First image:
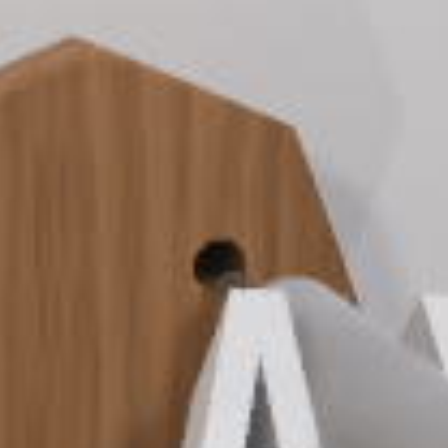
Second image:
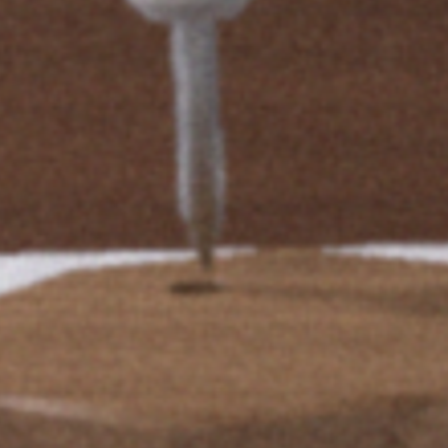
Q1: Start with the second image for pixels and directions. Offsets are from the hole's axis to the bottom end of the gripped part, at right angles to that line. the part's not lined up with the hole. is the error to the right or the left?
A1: to the right
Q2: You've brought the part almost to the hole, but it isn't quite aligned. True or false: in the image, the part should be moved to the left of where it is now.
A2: True
